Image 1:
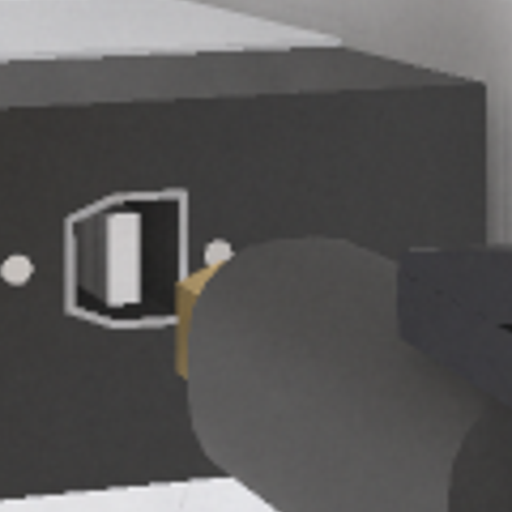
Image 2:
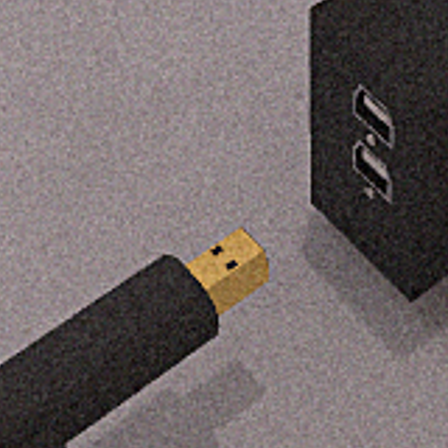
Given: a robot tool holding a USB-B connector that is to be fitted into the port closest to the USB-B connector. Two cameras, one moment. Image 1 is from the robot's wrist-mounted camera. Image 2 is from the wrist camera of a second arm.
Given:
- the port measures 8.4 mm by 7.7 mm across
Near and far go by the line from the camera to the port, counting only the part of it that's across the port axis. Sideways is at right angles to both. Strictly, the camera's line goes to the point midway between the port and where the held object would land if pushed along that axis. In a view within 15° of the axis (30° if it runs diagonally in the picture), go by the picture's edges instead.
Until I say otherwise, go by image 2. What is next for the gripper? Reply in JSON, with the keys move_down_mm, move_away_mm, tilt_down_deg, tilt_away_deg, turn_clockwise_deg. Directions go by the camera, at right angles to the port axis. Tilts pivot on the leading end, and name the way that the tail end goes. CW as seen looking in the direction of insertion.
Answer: {"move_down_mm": 0.0, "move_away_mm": 0.0, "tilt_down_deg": 0, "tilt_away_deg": 0, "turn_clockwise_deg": 0}
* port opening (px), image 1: x=126, y=260
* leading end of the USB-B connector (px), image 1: x=232, y=322
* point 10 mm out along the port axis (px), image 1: x=166, y=284
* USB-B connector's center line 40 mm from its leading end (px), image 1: x=477, y=465
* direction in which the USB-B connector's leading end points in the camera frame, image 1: [-0.37, 0.00, 0.93]
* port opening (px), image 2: x=371, y=168
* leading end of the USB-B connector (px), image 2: x=254, y=250
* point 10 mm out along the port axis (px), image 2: x=324, y=201
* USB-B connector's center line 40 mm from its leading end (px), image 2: x=39, y=400
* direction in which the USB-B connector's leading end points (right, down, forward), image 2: [0.74, -0.47, 0.47]
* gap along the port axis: 25 mm
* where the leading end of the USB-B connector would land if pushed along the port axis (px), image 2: x=371, y=168
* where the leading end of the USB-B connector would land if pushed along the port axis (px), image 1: x=127, y=260
